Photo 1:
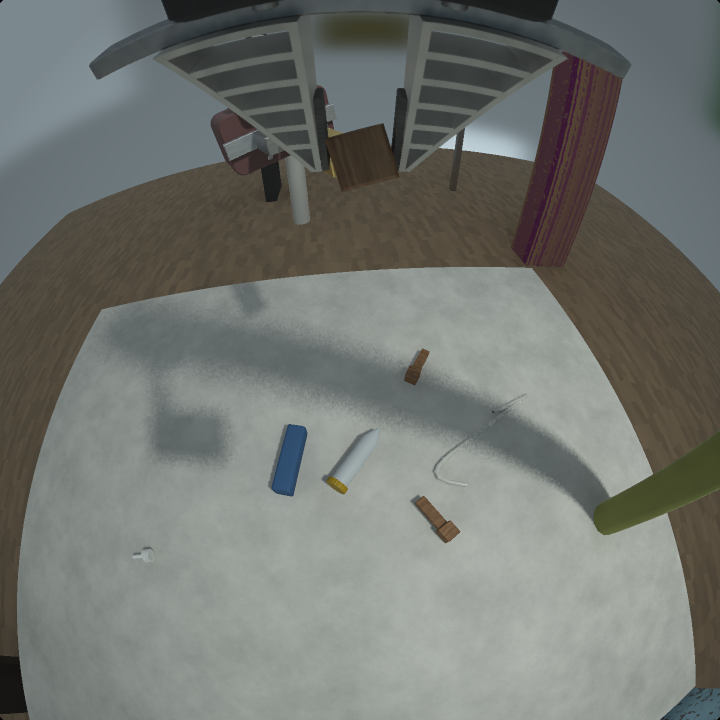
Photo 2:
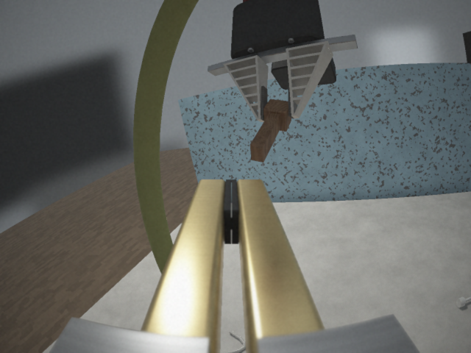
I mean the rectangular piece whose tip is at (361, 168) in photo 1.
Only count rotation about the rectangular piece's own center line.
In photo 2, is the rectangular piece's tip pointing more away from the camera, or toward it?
Toward

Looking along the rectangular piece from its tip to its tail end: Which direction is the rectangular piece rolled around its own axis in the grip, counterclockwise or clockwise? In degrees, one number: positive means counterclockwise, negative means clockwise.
-16.0
